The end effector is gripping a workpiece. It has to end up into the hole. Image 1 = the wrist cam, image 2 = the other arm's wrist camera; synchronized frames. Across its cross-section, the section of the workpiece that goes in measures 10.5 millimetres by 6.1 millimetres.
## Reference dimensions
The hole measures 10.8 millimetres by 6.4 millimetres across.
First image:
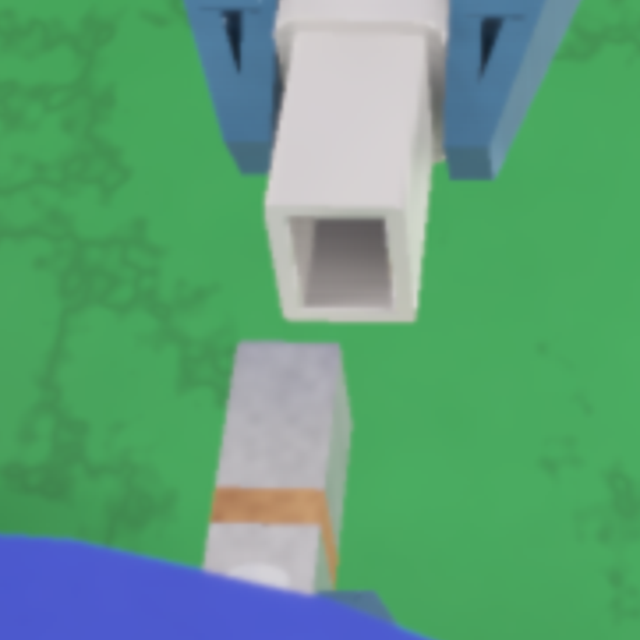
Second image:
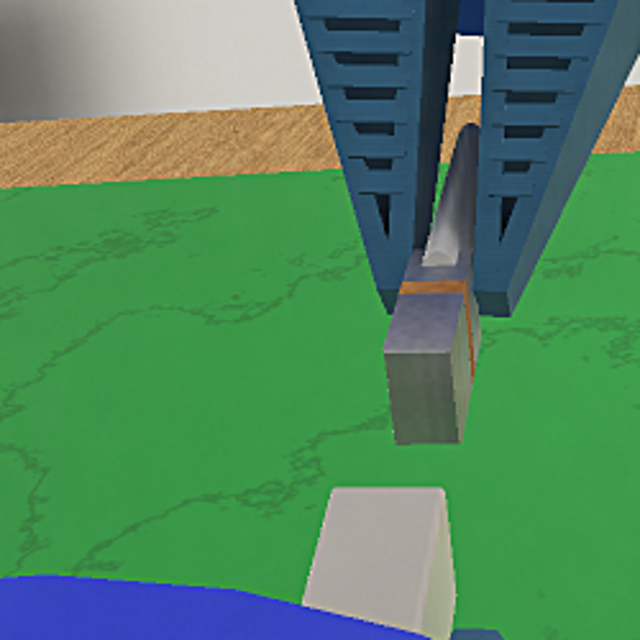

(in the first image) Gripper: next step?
Swing the workpiece's back end 5.6 degrees to the near side, pivoting on its leading end. Move the workpiece 1.8 mm right and 5.0 mm to the far side. Then slide it straight in.
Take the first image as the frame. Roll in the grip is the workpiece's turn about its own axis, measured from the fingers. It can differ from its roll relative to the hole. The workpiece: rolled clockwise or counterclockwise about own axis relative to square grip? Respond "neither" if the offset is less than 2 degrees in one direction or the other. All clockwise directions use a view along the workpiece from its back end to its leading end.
Clockwise
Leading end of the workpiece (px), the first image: [297, 379]
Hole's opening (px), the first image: [342, 265]
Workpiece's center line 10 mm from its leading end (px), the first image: [277, 537]
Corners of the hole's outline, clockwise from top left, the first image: [287, 217], [384, 220], [394, 311], [302, 309]
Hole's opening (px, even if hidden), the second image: [395, 545]
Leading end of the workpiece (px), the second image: [422, 399]
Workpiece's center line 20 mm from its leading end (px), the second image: [450, 279]
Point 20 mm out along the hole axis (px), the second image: [428, 382]
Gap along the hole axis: 12.0 mm
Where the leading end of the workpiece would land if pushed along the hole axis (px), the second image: [401, 501]
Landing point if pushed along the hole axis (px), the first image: [321, 220]
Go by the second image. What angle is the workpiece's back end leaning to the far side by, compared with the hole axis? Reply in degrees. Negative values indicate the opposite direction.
+5.6
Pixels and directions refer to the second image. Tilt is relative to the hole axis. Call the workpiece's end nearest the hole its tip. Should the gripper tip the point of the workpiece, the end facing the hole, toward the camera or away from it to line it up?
Away from it
